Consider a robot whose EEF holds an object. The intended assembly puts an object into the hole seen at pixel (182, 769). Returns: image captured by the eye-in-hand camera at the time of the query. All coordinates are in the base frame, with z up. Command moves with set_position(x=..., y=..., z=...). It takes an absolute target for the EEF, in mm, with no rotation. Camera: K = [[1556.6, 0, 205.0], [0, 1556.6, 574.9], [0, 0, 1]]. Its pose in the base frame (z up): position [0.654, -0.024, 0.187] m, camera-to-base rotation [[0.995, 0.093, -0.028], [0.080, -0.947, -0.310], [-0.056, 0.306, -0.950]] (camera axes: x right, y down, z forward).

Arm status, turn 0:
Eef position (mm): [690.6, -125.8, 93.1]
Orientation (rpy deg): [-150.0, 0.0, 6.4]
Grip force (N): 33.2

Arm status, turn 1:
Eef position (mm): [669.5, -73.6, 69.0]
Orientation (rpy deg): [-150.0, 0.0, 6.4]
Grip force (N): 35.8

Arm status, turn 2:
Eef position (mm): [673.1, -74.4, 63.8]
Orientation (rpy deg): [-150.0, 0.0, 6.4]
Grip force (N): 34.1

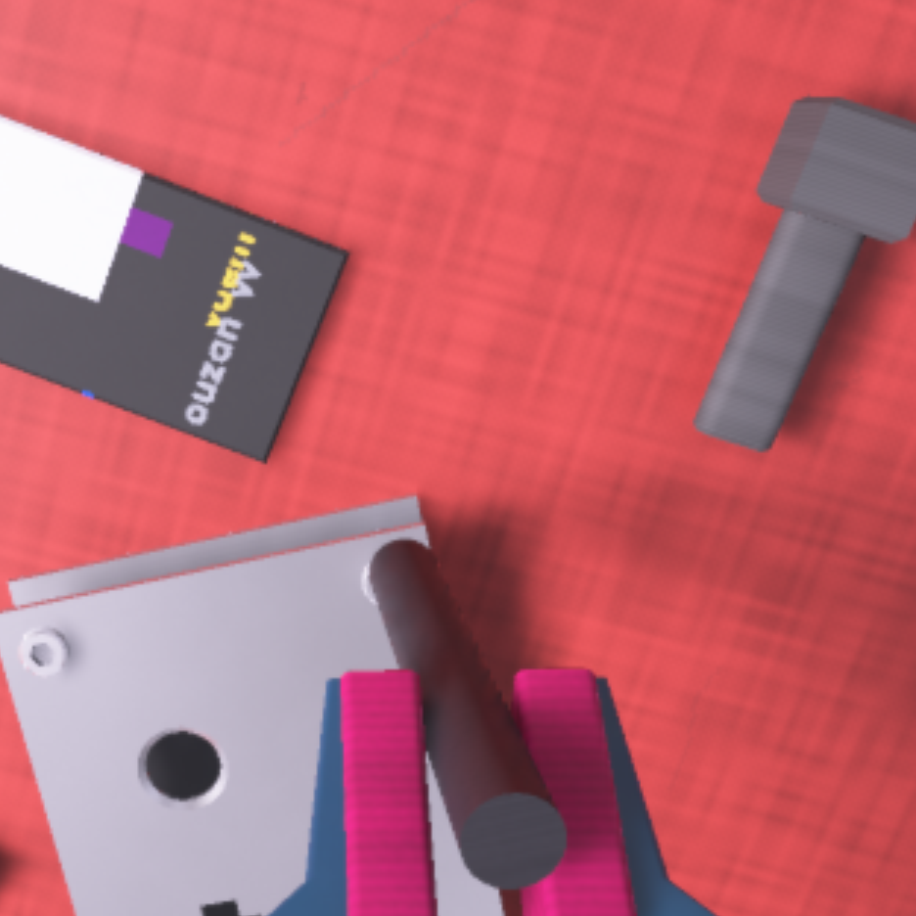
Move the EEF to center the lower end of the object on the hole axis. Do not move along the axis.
set_position(x=650.7, y=-105.7, z=63.8)
